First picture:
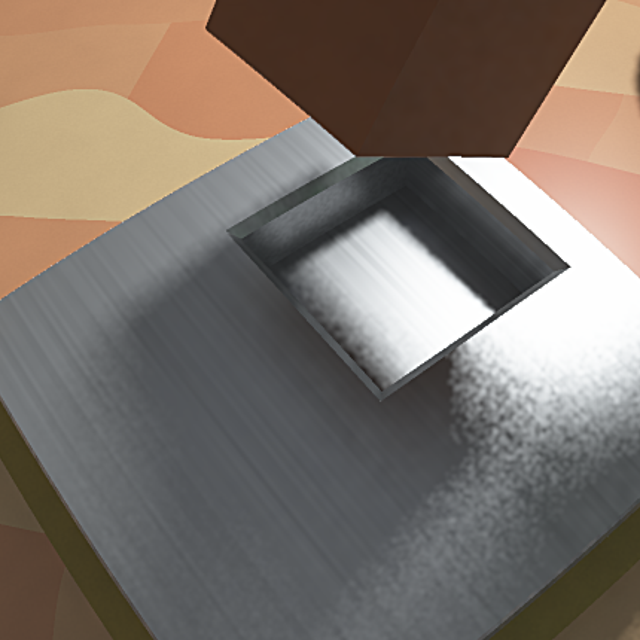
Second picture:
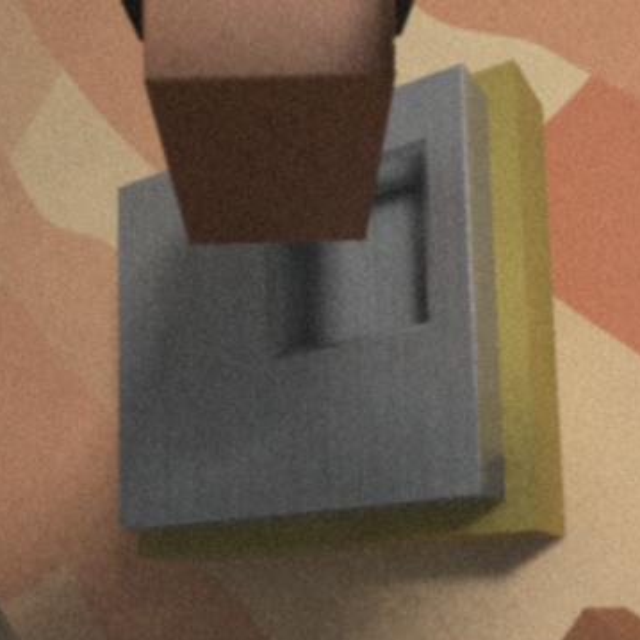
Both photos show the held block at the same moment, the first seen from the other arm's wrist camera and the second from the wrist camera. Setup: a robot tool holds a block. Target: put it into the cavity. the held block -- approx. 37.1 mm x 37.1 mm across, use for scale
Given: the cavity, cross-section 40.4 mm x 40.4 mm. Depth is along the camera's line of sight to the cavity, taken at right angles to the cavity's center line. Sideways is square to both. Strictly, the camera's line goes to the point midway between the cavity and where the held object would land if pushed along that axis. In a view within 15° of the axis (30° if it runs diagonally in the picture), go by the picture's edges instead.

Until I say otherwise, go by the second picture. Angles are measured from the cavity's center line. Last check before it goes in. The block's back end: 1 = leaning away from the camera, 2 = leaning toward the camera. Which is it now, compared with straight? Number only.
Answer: 2

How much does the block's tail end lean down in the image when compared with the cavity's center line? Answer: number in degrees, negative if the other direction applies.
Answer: -21

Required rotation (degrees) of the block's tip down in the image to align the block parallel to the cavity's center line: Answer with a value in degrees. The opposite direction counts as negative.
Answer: -21

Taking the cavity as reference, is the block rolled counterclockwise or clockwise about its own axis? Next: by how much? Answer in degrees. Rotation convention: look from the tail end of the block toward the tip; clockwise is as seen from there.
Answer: 0°

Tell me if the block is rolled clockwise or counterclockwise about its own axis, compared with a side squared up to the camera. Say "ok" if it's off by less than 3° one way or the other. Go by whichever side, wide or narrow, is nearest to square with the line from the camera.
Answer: ok

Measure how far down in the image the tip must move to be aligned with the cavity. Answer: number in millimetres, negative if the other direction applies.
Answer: 8

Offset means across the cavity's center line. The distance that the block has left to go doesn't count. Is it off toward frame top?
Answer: Yes

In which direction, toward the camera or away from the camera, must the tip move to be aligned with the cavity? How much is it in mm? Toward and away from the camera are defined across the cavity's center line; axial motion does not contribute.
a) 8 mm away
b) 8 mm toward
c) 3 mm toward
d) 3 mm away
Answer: b

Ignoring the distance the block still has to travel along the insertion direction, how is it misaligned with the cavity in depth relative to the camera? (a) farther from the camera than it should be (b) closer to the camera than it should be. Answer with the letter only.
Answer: a

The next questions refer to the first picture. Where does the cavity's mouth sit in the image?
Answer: x=398, y=245

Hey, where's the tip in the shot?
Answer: x=360, y=92

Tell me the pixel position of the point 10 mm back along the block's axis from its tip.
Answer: x=388, y=38

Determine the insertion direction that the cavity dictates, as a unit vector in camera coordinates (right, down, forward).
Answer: [-0.01, 0.41, 0.91]

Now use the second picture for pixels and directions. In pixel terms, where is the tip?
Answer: x=275, y=159

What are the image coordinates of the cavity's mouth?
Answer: x=343, y=254

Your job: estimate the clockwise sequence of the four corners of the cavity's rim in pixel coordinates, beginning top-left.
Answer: x=270, y=195, x=418, y=148, x=425, y=319, x=273, y=351

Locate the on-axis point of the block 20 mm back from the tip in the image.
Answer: x=273, y=105

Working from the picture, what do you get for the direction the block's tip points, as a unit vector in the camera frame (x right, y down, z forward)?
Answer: [0.01, 0.10, 0.99]

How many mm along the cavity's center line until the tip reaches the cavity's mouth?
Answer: 29 mm

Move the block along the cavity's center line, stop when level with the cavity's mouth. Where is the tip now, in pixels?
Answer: x=340, y=210

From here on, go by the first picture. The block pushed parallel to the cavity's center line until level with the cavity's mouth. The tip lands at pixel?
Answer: x=358, y=210

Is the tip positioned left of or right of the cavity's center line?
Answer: Left

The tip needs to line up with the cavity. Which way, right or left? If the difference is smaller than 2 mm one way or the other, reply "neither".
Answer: Right
